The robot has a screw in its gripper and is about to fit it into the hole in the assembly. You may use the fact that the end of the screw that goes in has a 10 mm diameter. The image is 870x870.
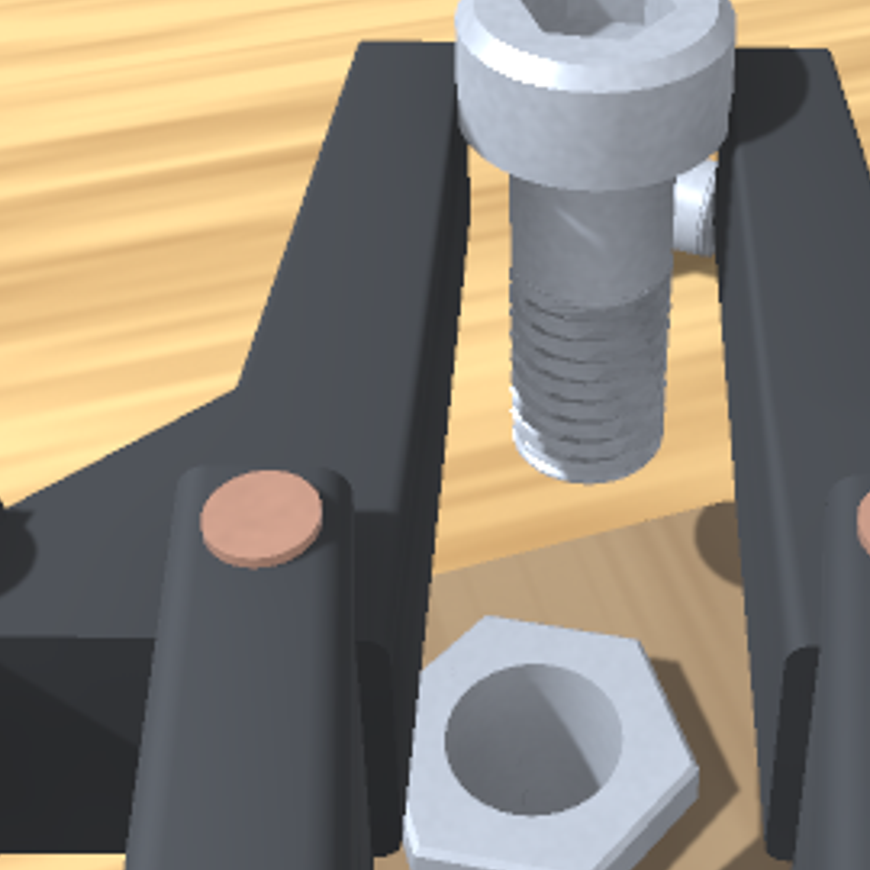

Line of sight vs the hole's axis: 37 degrees
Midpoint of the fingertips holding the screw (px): (593, 138)
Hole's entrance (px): (533, 736)
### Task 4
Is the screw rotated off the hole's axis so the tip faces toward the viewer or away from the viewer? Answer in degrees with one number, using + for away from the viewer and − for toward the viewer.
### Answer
0
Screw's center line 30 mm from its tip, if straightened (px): (598, 33)
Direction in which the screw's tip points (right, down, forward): [-0.02, 0.85, 0.53]
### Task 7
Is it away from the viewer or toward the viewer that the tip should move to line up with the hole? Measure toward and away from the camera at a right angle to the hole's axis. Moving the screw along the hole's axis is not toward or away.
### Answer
Toward
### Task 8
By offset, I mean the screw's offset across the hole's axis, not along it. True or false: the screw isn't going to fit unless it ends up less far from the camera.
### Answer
True
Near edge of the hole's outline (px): (531, 816)
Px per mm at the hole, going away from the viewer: 14.4
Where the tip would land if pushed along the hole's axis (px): (585, 531)
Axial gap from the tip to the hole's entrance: 0.009 m
